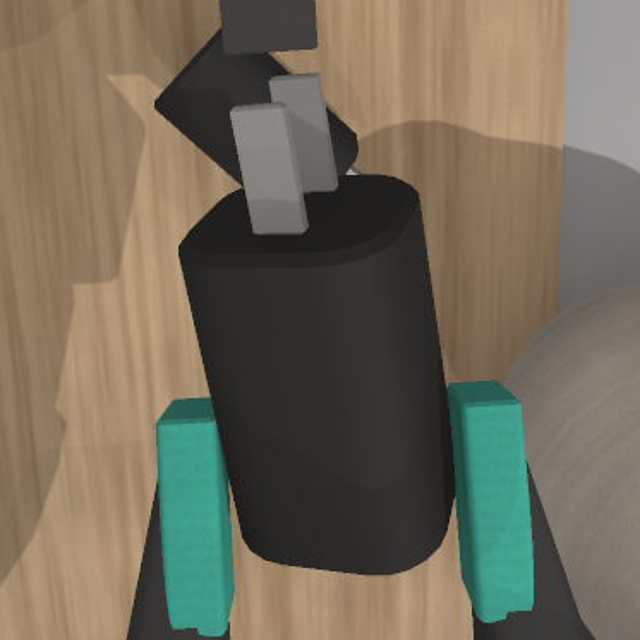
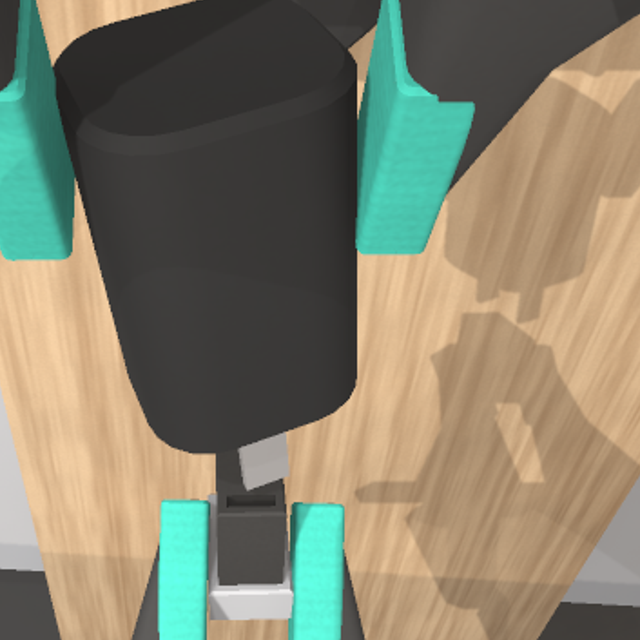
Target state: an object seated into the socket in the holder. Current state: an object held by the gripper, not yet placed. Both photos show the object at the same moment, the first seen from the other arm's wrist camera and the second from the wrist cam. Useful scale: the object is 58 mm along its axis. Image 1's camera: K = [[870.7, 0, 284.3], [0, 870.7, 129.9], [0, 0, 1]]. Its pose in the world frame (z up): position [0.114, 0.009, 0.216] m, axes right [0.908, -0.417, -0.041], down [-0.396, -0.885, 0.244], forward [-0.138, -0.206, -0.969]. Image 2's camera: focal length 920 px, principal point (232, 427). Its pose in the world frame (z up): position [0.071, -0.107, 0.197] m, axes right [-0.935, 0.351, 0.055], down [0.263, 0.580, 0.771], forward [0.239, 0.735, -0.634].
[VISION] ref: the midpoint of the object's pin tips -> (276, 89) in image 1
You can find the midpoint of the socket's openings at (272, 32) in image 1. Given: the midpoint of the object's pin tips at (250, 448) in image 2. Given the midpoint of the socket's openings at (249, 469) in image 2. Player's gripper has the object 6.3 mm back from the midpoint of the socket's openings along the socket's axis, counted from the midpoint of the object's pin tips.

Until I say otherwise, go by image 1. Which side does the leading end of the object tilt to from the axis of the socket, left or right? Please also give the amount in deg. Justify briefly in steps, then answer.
Leading end at (276, 89)
50 mm back along its center line: (342, 451)
If it were straight, that would be at (304, 433)
The difference has a component of 35.8 px right
At about 7.4 px/mm, that's 35.8 / 7.4 = 4.8 mm
Its tail end leans asin(4.8 / 50) = 6° that way, so its leading end points left
So: Left, 6 deg

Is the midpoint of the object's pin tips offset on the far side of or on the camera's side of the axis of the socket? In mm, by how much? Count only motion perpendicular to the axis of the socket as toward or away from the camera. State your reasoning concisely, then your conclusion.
Image 1: leading end at (276, 89), socket at (272, 32)
Image 2: leading end at (250, 448), socket at (249, 469)
Let g be the gap along the axis, d the offset away from image 1's camera, and s the offset to the right in image 1
s ≈ -0.1 mm
In image 1 it looks 6.7 mm out along the axis: 0.97 g - 0.25 d = 6.7
In image 2 it looks 2.9 mm out along the axis: 0.69 g + 0.72 d - 0.01 s = 2.9
Solving: g = 6.4 mm, d = -2.1 mm
So: Camera's side, 2.1 mm

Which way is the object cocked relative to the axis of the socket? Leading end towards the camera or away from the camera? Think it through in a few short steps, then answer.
Leading end at (276, 89)
50 mm back along its center line: (342, 451)
If it were straight, that would be at (304, 433)
The difference has a component of 22.9 px towards the camera
At about 5.14 px/mm, that's 22.9 / 5.14 = 4.5 mm
Its tail end leans asin(4.5 / 50) = 5° that way, so its leading end points away from the camera
So: Away

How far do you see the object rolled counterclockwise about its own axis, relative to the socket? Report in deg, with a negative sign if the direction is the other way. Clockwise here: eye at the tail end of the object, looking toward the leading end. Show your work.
Across its leading end, its midline runs from (251, 91) to (301, 86)
Matched to the socket, that would run from (250, 93) to (303, 84)
So it's rolled about 19° counterclockwise
So: 19

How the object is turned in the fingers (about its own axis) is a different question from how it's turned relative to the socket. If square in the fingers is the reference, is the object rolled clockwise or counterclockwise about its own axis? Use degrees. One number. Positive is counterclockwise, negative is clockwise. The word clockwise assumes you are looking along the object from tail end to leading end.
19
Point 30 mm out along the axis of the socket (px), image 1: (290, 258)
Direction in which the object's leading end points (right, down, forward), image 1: [-0.17, -0.95, -0.27]
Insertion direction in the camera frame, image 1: [-0.07, -0.93, -0.36]
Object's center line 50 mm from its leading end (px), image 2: (208, 136)
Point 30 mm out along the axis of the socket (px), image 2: (251, 305)
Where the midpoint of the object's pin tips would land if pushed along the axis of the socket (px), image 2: (249, 479)
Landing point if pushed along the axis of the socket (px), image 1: (272, 36)

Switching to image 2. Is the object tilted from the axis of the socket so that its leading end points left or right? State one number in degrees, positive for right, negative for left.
5

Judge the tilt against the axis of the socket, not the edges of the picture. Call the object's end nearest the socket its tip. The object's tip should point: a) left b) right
a
